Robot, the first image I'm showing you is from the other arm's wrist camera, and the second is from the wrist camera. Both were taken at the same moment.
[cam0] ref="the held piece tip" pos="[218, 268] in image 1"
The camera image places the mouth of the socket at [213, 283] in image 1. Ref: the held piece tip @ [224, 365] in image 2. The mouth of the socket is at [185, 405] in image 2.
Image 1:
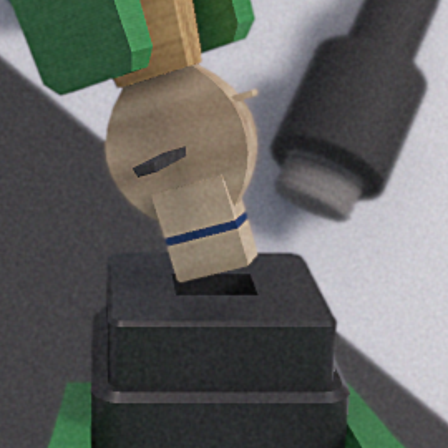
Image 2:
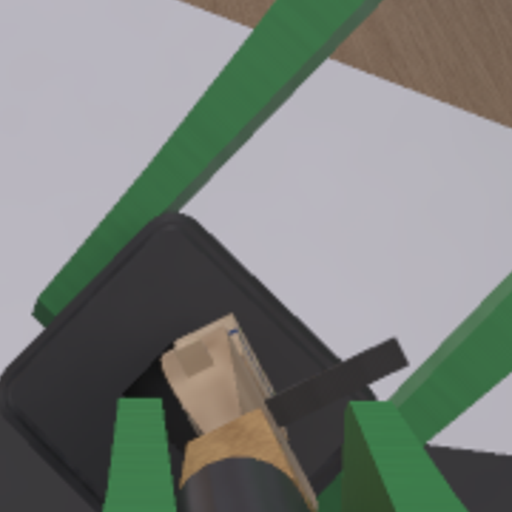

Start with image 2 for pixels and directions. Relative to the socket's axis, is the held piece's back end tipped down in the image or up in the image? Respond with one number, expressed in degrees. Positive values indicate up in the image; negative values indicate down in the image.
-21
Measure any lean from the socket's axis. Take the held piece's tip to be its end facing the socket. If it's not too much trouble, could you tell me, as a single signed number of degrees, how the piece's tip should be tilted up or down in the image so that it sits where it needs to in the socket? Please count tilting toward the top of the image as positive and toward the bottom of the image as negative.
-21°
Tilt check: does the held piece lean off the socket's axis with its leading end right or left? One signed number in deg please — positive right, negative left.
-3
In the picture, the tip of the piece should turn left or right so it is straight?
right
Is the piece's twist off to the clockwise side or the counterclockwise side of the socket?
clockwise
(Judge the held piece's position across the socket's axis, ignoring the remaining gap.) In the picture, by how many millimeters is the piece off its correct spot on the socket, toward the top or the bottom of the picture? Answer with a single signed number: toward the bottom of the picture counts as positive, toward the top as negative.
-3 mm
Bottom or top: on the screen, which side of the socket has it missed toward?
top
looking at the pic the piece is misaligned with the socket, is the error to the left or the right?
to the right
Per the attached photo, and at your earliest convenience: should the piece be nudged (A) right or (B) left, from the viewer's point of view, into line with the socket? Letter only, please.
B
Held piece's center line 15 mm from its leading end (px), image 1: [170, 108]
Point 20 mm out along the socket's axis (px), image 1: [221, 73]
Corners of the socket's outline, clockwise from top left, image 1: [171, 273], [250, 273], [258, 294], [175, 294]
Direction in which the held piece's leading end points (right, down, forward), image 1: [0.30, 0.95, 0.09]
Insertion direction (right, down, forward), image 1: [0.00, 0.95, 0.31]
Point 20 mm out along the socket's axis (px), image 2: [183, 409]
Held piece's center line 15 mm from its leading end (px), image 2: [244, 453]
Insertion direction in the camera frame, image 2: [0.08, 0.16, 0.98]
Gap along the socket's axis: 3 mm
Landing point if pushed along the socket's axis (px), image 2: [224, 366]
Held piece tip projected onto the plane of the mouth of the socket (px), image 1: [217, 299]
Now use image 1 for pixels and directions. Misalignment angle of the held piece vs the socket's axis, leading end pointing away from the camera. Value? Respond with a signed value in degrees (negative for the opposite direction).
-11
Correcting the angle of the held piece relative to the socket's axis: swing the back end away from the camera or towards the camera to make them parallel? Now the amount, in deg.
11 degrees towards
